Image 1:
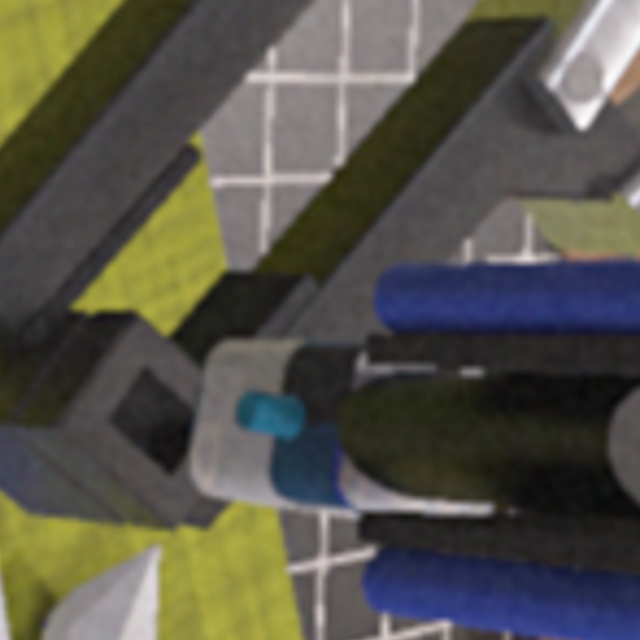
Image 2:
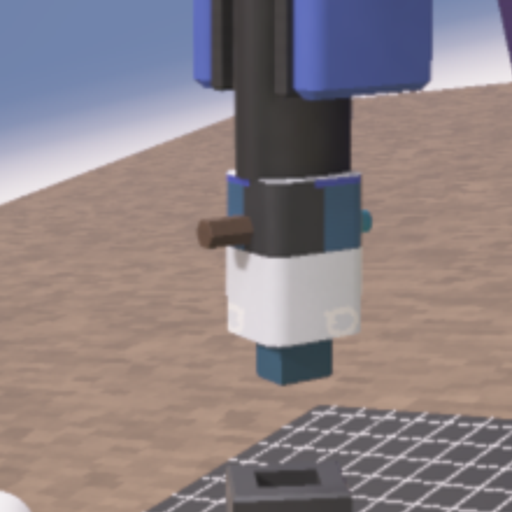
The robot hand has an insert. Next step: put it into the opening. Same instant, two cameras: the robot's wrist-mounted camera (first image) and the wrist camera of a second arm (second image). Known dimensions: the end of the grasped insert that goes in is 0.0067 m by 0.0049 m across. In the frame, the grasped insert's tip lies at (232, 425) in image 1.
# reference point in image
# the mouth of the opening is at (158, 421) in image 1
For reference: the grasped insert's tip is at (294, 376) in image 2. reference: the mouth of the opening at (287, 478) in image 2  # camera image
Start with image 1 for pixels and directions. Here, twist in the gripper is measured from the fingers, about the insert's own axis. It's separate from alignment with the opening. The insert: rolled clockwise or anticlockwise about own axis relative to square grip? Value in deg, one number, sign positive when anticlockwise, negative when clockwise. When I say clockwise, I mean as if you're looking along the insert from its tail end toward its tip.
-8

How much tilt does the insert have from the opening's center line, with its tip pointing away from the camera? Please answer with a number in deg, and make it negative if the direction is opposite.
0

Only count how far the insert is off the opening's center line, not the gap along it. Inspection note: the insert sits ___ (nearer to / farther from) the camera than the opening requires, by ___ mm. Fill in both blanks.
Nearer to, 0.9 mm

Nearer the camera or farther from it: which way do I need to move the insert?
Farther from it.

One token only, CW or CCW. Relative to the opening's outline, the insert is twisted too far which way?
CCW

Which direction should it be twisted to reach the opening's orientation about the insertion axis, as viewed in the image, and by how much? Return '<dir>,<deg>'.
clockwise,28

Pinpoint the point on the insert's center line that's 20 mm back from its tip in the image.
(402, 435)

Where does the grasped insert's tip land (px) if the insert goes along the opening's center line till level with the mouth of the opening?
(147, 420)

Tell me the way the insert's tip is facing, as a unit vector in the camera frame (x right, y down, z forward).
[-0.67, -0.01, 0.74]

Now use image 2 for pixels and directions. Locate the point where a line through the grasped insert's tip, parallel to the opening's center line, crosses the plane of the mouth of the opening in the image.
(294, 476)

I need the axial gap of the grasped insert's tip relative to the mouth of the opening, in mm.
11.4

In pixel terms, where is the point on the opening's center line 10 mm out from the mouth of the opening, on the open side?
(287, 390)

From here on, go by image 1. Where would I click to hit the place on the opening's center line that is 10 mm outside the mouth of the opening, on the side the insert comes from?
(232, 426)

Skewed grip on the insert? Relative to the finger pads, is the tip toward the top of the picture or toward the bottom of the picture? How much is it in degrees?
0°

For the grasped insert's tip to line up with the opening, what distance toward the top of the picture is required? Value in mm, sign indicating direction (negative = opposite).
-0.1

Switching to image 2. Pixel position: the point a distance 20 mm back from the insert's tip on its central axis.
(294, 196)

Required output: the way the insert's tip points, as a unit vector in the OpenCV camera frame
[0.00, 0.99, 0.15]
